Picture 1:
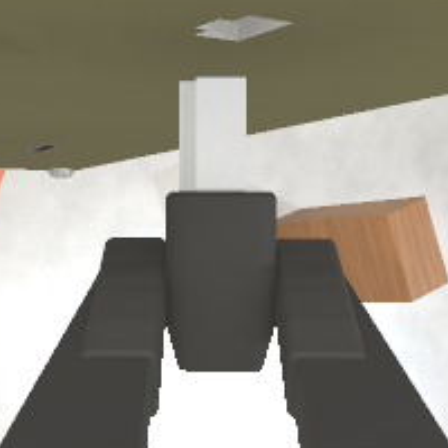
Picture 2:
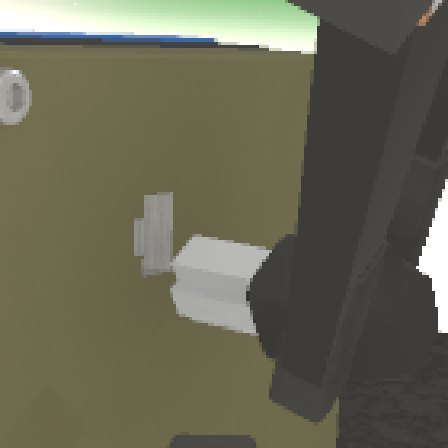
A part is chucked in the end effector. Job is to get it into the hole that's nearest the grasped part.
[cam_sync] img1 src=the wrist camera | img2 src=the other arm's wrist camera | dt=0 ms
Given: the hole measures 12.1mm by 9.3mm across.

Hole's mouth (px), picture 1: [243, 29]
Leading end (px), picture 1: [220, 82]
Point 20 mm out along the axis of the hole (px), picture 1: [244, 181]
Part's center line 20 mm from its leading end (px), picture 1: [220, 230]
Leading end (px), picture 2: [191, 277]
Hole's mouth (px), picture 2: [158, 234]
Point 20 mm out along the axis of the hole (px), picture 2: [270, 251]
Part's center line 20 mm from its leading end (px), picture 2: [306, 302]
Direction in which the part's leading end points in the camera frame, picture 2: [-0.89, -0.22, 0.41]
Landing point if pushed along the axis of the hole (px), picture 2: [158, 272]
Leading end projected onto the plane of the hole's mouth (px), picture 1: [220, 38]
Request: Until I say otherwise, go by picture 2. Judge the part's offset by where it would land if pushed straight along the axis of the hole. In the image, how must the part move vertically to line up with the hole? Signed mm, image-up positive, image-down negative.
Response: +5.6 mm
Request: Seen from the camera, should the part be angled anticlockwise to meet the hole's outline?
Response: No
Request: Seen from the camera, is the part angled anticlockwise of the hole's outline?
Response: Yes
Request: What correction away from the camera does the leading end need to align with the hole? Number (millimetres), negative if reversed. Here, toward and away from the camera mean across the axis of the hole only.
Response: -1.6
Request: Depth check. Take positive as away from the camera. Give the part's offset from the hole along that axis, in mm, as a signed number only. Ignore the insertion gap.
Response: +1.6
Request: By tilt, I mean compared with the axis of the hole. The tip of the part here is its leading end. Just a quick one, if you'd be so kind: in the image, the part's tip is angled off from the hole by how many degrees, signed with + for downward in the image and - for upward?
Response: -2°
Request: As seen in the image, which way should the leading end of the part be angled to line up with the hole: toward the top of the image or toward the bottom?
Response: bottom
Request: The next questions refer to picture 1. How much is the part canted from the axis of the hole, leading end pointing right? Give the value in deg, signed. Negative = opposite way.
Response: 1
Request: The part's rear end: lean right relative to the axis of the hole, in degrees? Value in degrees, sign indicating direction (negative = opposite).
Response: -1
